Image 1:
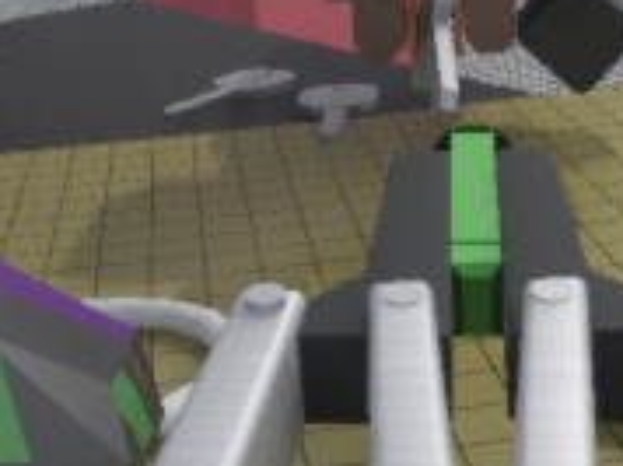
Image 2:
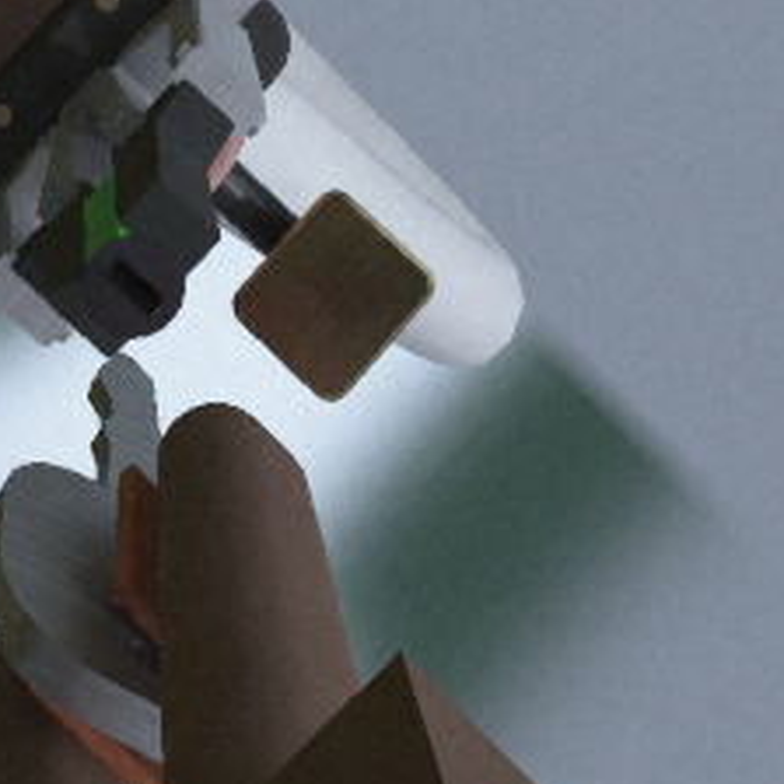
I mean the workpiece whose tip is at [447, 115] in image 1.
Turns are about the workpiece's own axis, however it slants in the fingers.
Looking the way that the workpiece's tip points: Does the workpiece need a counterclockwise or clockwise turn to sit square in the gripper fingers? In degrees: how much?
Clockwise, 14°
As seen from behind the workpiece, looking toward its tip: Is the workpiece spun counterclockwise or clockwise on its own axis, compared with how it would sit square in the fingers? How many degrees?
Counterclockwise, 14°
